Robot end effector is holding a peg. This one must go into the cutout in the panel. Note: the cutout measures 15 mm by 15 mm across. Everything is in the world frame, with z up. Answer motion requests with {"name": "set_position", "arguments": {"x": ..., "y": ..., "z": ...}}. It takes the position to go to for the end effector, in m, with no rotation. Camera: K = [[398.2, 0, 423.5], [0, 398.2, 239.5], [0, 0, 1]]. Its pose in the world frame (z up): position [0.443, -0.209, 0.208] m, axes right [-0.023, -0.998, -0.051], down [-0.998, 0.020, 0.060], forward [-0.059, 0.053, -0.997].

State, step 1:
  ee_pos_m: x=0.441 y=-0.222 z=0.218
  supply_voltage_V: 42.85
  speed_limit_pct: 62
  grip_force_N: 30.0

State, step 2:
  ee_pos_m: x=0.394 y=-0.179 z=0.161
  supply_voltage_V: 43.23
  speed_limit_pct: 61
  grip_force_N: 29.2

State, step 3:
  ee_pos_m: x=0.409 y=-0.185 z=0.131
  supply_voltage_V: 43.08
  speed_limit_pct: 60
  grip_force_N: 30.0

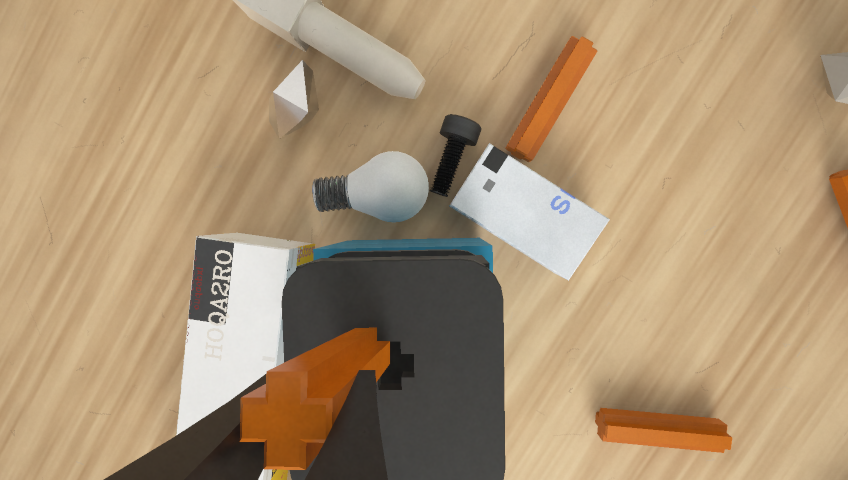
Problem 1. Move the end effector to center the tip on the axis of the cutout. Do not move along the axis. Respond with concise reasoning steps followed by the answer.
Now at x=0.409 y=-0.185 z=0.131
Move by x=-0.005 y=-0.006 z=0.000
x: 0.409 - 0.005 = 0.404
y: -0.185 - 0.006 = -0.191
z: 0.131 + 0.000 = 0.131
So: {"name": "set_position", "arguments": {"x": 0.404, "y": -0.191, "z": 0.131}}
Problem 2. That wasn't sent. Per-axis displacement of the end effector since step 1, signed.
x=-0.032 y=0.037 z=-0.087
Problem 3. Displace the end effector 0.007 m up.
{"name": "set_position", "arguments": {"x": 0.409, "y": -0.185, "z": 0.138}}
